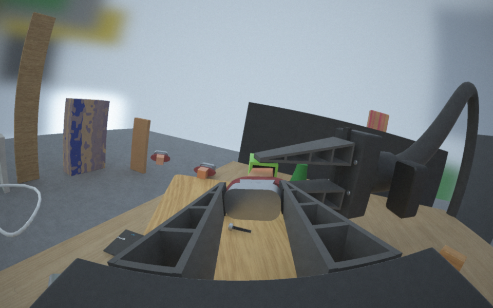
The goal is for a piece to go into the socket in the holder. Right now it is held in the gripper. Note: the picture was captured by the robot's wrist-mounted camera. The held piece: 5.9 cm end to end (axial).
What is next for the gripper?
Swing the piece's rear end 9 deg right and 4 deg to the far side, pivoting on its leading end. Roll it 8 deg clockwise, as seen from its rear end. Then push it straight in.
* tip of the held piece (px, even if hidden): (263, 177)
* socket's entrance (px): (262, 176)
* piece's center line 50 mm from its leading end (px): (254, 199)
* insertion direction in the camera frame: [0.02, -0.22, 0.98]

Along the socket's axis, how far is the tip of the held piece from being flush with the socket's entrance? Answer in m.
Unclear at this size: roughly 0.0000 to 0.0150 m. A closer look would settle it.
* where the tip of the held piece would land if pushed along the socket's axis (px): (262, 176)
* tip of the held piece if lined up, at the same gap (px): (262, 177)
